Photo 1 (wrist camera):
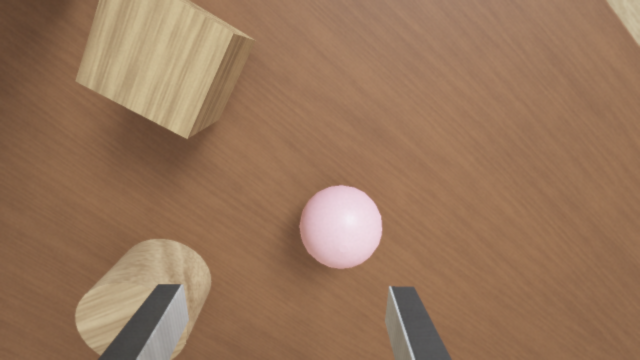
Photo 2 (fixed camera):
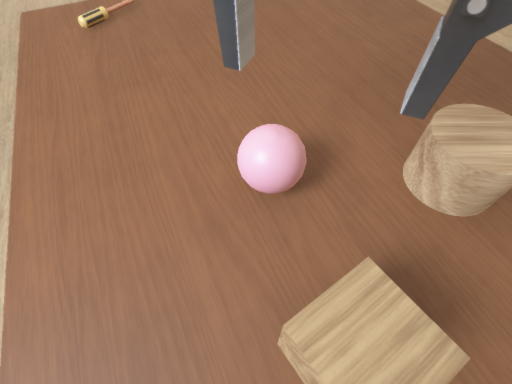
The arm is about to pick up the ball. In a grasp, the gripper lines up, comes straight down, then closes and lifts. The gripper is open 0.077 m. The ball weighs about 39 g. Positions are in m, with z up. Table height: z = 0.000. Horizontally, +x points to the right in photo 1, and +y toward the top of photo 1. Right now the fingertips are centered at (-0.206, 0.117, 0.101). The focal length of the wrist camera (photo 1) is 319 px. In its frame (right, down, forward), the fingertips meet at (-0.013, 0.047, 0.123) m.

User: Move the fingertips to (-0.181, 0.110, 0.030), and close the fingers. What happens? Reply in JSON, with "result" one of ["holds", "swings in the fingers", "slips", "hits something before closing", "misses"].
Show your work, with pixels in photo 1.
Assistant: Open fingertips: (276, 227) and (404, 229)
Their height above the table: 0.030 m
Way in: clear.
The fingers overlap it by 0.020 m from their tips.
Width at the pads: 0.048 m
Once gripped, the pads press on it about 10° from head-on.
Weight: about 39 g
Center of mass: (340, 226), 0.001 m horizontally from the middle of where it's gripped
The pads can hold that.
Answer: {"result": "holds"}
